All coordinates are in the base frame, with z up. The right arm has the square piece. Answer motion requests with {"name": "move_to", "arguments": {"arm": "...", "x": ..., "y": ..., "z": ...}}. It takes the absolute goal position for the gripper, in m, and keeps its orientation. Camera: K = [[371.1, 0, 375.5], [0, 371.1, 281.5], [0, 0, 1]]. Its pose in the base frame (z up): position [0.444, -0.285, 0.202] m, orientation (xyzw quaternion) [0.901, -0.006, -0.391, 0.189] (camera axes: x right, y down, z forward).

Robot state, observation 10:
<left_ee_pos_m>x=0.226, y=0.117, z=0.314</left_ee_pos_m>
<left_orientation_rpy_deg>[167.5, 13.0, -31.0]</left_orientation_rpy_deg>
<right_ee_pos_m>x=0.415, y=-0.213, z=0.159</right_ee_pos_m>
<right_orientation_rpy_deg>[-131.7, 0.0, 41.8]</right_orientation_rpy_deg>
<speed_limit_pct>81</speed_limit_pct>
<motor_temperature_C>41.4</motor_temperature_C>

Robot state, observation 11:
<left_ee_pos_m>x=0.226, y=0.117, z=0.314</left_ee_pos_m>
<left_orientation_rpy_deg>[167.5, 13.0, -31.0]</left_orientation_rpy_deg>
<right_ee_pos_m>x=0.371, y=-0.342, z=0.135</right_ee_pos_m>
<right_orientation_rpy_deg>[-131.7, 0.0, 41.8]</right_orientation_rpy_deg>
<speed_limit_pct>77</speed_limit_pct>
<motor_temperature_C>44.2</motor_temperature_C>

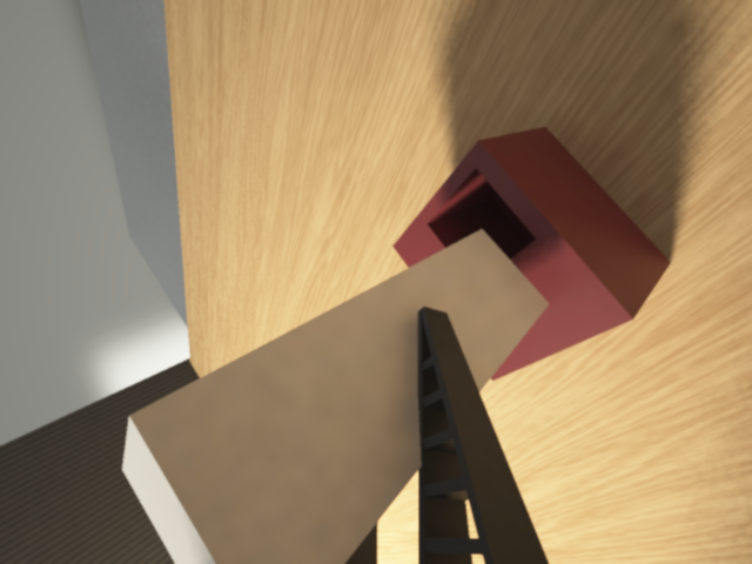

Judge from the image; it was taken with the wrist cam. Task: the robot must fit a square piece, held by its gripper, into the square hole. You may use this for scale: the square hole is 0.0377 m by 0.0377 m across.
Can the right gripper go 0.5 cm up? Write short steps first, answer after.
Now at x=0.371, y=-0.342, z=0.135
Move by x=0.000, y=0.000, z=0.005
x: 0.371 + 0.000 = 0.371
y: -0.342 + 0.000 = -0.342
z: 0.135 + 0.005 = 0.140
Answer: {"name": "move_to", "arguments": {"arm": "right", "x": 0.371, "y": -0.342, "z": 0.140}}

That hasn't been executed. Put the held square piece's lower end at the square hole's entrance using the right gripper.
{"name": "move_to", "arguments": {"arm": "right", "x": 0.361, "y": -0.320, "z": 0.121}}

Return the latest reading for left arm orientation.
[167.5, 13.0, -31.0]

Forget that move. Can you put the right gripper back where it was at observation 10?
{"name": "move_to", "arguments": {"arm": "right", "x": 0.415, "y": -0.213, "z": 0.159}}
